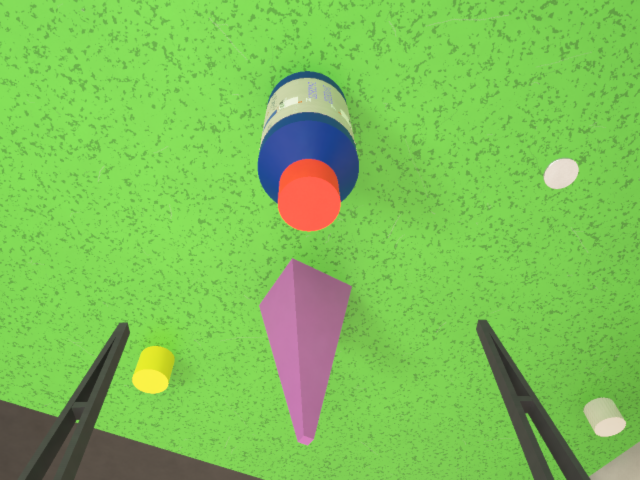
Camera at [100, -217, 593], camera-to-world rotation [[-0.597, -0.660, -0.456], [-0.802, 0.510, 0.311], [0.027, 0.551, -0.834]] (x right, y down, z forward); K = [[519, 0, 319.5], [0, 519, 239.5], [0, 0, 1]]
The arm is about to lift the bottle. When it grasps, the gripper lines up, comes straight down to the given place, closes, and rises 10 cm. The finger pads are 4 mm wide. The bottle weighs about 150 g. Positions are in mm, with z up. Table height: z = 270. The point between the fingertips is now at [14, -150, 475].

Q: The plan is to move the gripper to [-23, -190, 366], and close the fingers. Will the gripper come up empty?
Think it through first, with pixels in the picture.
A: Open fingertips: [305, 178] and [521, 178]
Their height above the table: 96 mm
Way in: a finger hits the bottle at [306, 207].
Answer: Yes.

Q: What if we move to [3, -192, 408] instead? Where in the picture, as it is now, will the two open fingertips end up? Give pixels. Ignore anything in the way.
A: [269, 178] and [534, 177]

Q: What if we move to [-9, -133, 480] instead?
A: [142, 404] and [467, 399]
